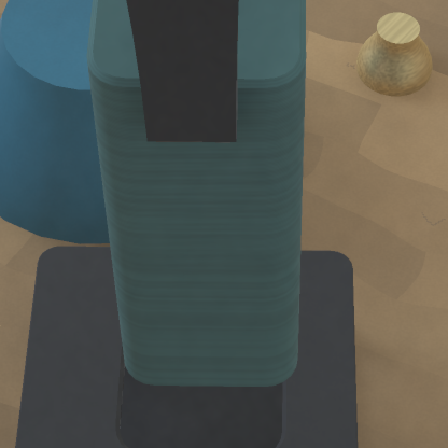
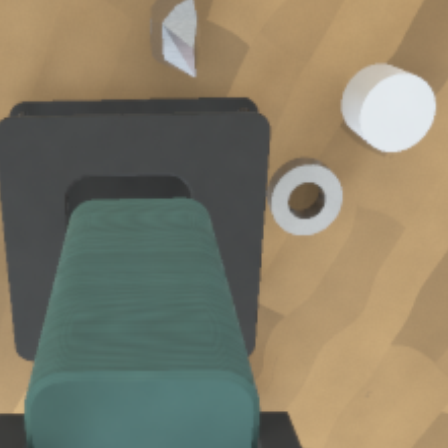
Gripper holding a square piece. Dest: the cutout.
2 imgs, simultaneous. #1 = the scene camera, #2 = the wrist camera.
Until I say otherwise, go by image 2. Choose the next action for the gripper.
Move the square piece 4 mm left and 3 mm to the far side. Then guide it straight in.
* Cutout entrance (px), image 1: x=202, y=383
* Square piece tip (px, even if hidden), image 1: x=212, y=314
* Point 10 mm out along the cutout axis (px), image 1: x=201, y=362
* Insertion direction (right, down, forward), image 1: [0.00, 0.64, 0.77]
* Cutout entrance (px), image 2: x=129, y=238
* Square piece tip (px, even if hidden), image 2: x=140, y=266
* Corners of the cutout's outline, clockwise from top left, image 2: x=66, y=177, x=191, y=175, x=189, y=294, x=72, y=296
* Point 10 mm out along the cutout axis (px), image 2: x=129, y=247
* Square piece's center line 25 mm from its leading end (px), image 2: x=140, y=298
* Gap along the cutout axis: 37 mm
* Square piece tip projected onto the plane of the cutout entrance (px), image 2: x=141, y=229
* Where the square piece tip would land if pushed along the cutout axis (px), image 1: x=214, y=396
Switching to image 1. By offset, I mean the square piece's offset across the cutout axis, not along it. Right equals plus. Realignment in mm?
-3 mm
